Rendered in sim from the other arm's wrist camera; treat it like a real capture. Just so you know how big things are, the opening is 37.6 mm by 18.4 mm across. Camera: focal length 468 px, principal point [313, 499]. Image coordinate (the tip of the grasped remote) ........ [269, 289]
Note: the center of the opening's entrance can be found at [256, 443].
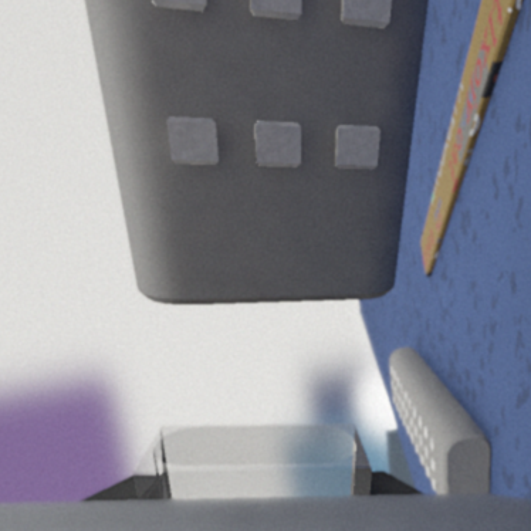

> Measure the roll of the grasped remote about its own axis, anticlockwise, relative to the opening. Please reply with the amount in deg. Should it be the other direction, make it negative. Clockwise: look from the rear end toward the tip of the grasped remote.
10
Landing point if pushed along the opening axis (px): [275, 459]
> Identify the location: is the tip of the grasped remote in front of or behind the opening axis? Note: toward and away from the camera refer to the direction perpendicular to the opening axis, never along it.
In front
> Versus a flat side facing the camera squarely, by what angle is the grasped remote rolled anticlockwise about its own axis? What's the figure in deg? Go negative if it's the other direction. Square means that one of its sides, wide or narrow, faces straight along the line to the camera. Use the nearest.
9
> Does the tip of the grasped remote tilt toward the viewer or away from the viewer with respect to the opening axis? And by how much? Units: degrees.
6 degrees away
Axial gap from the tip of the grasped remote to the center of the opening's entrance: 27.6 mm
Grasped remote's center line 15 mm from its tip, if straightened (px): [265, 165]
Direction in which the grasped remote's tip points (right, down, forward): [-0.03, 0.81, 0.59]
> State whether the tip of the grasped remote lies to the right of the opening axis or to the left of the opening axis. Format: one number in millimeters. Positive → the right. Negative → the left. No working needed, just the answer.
3.2
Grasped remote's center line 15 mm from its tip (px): [266, 165]
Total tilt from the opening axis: 6 degrees
